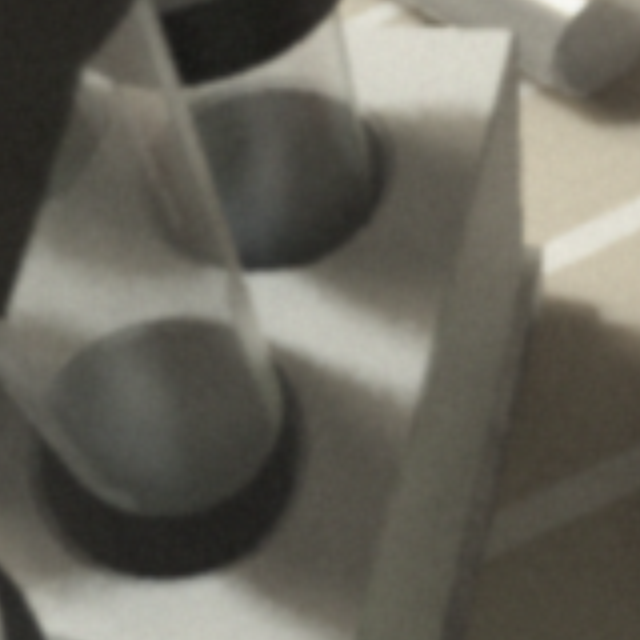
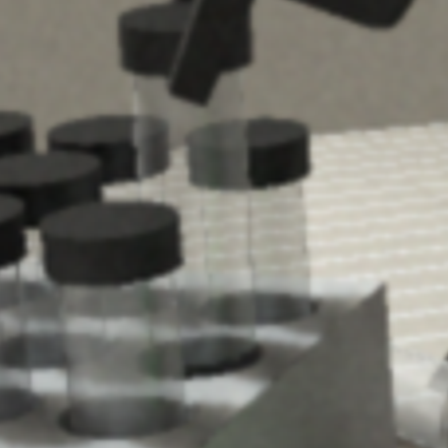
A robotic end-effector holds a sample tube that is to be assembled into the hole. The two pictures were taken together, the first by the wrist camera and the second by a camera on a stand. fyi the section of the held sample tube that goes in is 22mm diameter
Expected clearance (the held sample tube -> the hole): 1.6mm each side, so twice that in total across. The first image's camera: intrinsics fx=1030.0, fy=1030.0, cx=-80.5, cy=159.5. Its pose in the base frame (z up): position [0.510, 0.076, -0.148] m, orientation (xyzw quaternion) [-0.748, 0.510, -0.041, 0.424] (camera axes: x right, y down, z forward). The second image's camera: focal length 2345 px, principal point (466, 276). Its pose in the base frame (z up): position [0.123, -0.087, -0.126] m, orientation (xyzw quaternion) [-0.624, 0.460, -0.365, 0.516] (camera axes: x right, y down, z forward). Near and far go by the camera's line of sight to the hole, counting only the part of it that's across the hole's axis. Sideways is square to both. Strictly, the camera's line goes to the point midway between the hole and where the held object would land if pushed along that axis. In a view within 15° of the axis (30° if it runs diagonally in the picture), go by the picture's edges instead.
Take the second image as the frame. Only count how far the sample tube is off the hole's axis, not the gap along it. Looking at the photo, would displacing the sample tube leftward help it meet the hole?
Yes
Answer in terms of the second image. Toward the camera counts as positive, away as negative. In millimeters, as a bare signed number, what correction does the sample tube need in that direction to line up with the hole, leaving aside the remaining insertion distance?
3
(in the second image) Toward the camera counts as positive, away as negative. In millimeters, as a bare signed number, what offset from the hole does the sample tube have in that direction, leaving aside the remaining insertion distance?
-3
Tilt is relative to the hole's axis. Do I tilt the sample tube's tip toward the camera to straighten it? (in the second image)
Yes.
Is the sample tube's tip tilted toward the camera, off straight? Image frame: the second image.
No.
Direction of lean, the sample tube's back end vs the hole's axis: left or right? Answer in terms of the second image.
Right
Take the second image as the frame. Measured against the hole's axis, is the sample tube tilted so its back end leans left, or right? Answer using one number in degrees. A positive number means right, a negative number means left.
2
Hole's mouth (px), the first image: (159, 443)
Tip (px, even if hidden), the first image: (165, 406)
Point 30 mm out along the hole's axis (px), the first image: (58, 283)
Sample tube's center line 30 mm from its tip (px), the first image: (78, 248)
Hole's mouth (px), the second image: (199, 356)
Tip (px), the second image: (203, 348)
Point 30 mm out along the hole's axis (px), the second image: (186, 215)
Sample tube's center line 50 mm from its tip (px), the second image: (189, 111)
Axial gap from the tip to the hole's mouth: 1 mm
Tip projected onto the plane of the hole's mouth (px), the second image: (203, 351)
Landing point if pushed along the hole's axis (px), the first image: (166, 409)
